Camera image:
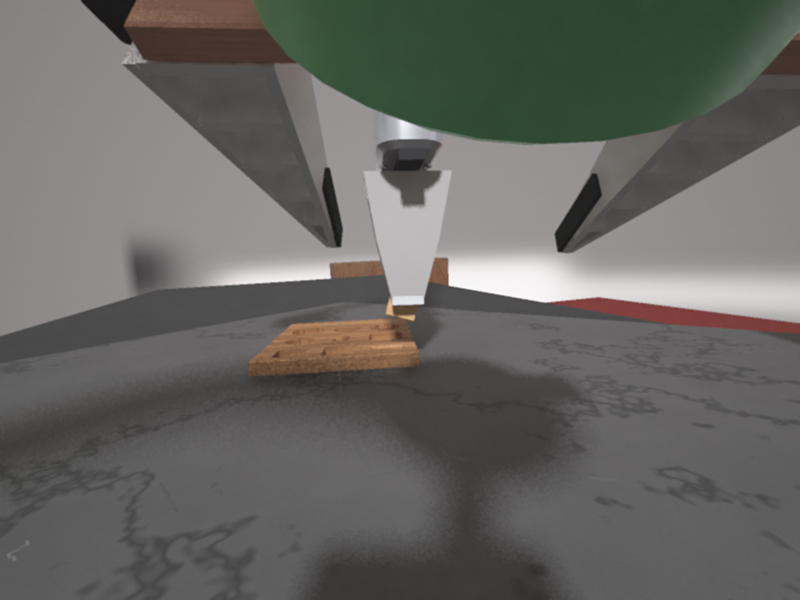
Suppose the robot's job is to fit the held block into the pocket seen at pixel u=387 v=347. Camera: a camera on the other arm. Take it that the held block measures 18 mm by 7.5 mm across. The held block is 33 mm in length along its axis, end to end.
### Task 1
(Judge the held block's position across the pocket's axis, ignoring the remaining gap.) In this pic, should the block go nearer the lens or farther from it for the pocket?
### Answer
Farther
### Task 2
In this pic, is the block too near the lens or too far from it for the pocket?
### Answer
Too near
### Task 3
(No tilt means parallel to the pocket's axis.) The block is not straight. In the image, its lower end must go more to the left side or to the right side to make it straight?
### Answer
right
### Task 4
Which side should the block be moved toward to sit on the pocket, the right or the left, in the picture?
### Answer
left
